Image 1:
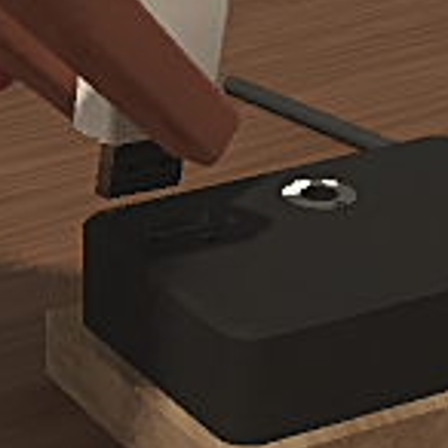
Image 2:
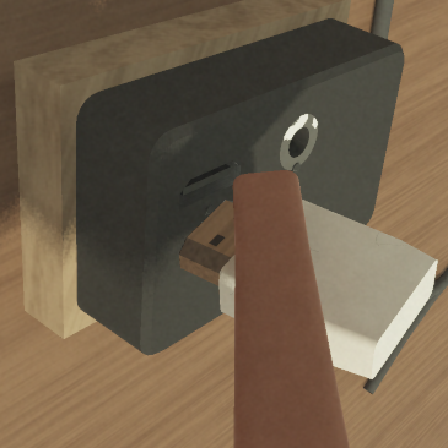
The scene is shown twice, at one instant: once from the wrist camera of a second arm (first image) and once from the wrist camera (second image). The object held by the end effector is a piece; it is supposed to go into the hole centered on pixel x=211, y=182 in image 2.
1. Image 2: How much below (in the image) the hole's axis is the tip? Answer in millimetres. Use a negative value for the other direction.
6.6
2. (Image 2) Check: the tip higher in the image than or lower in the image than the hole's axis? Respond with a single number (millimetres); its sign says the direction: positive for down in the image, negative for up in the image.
6.6
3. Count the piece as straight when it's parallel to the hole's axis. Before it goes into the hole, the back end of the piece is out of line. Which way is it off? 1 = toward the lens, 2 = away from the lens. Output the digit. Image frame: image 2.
2
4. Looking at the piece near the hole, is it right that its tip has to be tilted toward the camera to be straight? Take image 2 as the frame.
No
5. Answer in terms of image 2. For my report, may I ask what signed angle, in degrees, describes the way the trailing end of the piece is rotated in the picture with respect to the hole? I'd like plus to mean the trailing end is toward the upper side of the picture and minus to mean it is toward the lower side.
+5°
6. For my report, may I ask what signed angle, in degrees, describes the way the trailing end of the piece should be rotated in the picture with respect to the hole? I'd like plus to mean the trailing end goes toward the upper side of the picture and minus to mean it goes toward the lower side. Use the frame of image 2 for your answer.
-5°
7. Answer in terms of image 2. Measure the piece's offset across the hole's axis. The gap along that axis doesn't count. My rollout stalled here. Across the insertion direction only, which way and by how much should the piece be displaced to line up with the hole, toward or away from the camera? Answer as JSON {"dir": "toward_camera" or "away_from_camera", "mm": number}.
{"dir": "away_from_camera", "mm": 7.3}
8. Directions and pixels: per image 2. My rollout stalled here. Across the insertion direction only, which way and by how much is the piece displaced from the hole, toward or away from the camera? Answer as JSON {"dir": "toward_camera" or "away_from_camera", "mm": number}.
{"dir": "toward_camera", "mm": 7.3}
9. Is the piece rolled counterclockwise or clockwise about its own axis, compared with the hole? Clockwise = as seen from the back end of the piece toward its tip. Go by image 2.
Counterclockwise
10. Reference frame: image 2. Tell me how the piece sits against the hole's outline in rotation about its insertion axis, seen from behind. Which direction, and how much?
Counterclockwise, 12 degrees
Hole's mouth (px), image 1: [188, 224]
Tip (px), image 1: [133, 188]
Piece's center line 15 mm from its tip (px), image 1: [147, 88]
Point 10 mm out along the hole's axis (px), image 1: [190, 162]
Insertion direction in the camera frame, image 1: [0.06, 0.93, 0.37]
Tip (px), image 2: [206, 228]
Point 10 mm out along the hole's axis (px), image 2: [257, 207]
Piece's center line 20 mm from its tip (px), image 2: [321, 280]
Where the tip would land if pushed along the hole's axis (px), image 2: [167, 206]
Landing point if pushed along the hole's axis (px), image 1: [132, 239]
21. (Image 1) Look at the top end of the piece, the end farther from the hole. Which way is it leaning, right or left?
Right
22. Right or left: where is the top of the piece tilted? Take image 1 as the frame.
right
